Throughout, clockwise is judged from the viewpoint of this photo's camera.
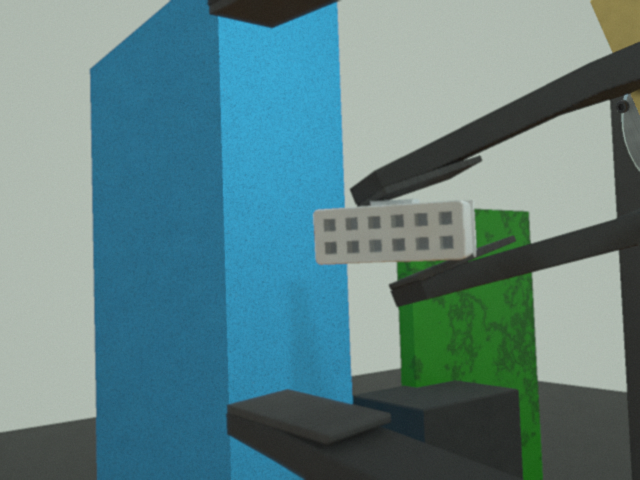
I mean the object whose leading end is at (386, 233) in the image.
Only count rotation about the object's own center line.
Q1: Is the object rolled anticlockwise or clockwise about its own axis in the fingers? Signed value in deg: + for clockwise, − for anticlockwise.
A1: +19
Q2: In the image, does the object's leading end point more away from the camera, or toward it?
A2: Toward
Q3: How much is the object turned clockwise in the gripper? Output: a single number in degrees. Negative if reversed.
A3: +19
